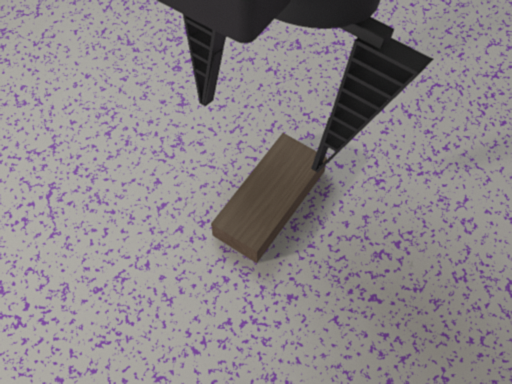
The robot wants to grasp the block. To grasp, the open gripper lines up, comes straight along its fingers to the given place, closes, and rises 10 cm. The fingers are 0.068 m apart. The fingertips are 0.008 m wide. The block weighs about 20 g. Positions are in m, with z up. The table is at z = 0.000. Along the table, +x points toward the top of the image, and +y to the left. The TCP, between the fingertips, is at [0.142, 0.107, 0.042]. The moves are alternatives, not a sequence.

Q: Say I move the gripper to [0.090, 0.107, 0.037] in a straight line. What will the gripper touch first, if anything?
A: Nothing

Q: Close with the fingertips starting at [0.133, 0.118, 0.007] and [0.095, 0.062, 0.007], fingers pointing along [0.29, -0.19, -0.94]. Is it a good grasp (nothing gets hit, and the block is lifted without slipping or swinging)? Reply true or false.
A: true
